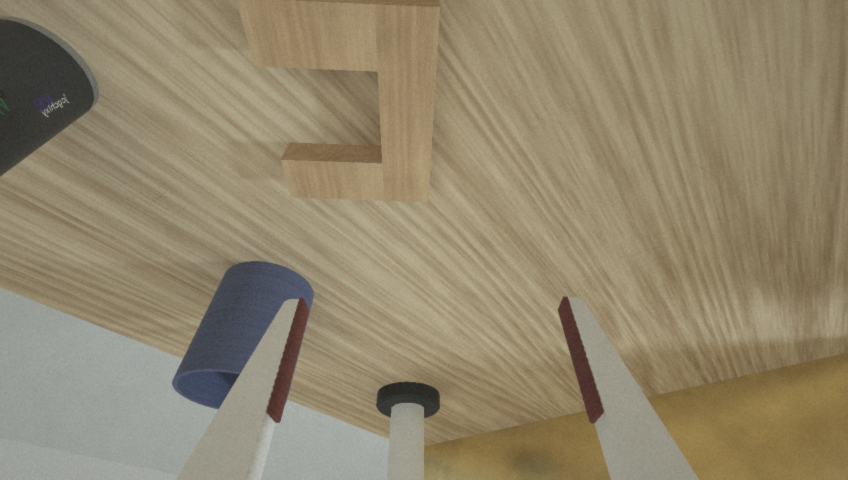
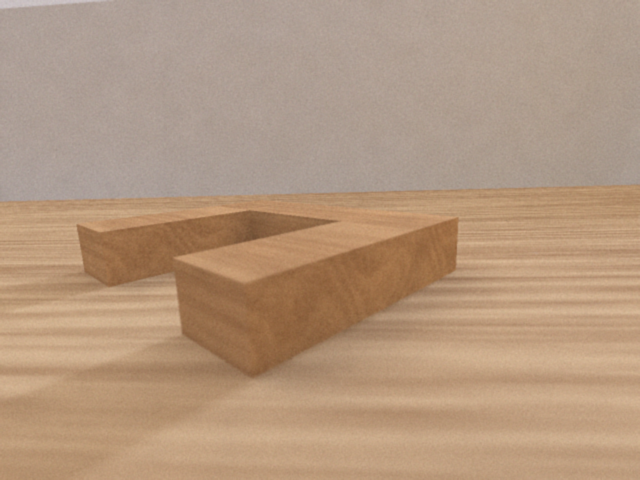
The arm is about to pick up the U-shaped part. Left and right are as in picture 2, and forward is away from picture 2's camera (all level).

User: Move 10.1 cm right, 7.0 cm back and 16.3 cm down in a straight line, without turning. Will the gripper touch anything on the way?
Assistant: Yes.
